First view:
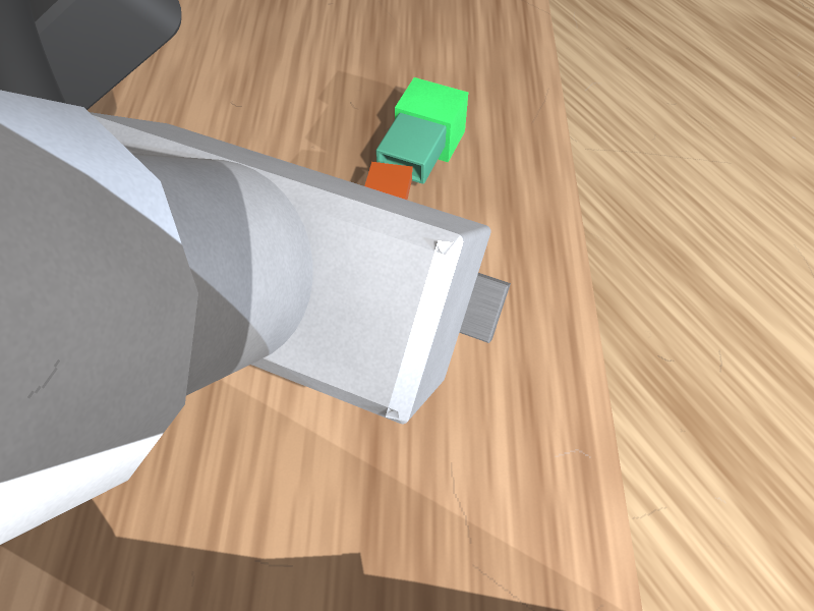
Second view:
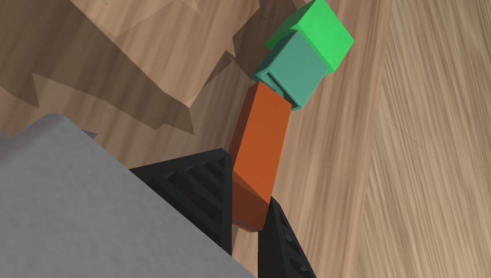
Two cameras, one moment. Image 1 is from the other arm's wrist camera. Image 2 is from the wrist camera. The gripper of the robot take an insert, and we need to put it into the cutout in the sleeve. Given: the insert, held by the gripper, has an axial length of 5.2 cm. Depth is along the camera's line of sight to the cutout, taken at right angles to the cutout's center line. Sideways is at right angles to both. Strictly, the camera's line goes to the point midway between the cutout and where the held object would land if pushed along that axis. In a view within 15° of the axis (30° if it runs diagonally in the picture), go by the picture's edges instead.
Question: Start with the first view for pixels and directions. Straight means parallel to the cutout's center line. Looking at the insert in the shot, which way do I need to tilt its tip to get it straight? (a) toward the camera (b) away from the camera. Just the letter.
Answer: a

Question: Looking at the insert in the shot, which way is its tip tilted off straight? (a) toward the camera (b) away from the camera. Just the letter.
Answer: b

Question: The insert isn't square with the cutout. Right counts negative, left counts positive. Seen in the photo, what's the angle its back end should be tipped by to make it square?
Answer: 9.8°

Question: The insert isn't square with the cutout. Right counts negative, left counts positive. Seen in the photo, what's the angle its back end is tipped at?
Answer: -9.8°

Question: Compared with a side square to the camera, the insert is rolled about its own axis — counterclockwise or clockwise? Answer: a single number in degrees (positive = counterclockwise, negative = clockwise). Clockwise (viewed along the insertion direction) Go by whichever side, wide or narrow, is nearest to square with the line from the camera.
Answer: 10.4

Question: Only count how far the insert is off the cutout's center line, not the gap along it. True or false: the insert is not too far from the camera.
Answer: True

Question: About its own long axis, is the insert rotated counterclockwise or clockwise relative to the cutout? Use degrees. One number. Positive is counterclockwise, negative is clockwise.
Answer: 0.0

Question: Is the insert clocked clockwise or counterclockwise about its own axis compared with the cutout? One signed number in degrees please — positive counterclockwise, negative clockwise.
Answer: 0.0
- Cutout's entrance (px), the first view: (400, 167)
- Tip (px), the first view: (392, 171)
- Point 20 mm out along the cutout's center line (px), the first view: (380, 199)
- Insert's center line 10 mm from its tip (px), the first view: (388, 185)
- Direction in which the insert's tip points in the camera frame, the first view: [0.14, -0.73, 0.67]
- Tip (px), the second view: (270, 96)
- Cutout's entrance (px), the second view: (276, 92)
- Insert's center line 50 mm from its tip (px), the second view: (237, 216)
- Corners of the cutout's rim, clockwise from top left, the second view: (257, 79), (267, 73), (295, 105), (284, 109)
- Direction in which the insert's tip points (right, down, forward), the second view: [0.25, -0.84, 0.49]
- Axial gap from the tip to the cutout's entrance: 4.9 mm
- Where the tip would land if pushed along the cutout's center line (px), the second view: (276, 88)
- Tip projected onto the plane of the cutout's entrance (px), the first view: (396, 163)

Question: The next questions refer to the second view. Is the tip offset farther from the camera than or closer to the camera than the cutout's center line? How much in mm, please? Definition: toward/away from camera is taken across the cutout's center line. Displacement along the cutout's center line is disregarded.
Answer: Closer, 2.1 mm
